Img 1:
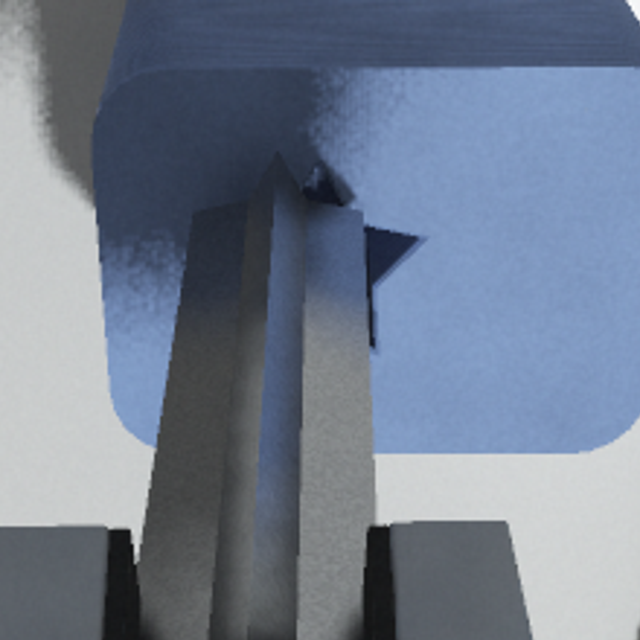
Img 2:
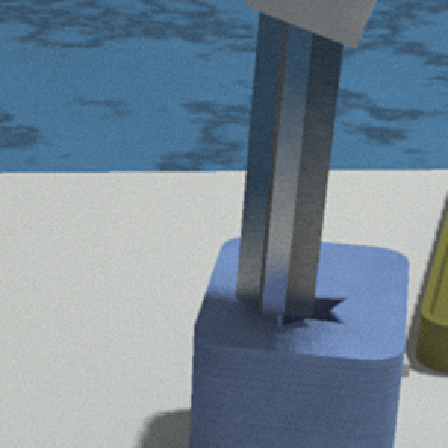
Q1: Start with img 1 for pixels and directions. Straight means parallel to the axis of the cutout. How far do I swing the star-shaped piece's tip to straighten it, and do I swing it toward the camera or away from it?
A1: 2°, away from the camera
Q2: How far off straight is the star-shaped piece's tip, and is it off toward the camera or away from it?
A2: 2°, toward the camera
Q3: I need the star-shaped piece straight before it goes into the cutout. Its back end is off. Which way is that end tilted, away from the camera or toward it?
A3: Away from the camera.
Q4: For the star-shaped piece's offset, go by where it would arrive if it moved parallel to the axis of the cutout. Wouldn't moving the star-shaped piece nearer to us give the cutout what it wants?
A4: No
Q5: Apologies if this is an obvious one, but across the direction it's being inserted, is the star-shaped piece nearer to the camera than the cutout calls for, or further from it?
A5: nearer
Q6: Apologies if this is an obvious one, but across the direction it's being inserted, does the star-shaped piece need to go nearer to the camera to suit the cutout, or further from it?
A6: further
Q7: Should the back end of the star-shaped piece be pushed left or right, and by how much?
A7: Right, 2°
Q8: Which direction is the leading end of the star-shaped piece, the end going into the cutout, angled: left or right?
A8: right
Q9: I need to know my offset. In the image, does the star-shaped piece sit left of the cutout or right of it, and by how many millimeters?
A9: Left of it, 4.3 mm
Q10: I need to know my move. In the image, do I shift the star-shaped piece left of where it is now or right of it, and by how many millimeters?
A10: Right of it, 4.3 mm
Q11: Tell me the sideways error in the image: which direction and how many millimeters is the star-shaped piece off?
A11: Left, 4.3 mm
